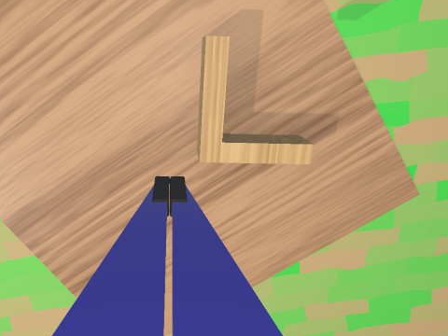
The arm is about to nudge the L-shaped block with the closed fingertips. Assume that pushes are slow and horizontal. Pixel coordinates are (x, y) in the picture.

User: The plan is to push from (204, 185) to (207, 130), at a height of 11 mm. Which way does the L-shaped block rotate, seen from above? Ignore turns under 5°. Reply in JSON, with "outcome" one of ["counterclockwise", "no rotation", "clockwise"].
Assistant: {"outcome": "clockwise"}
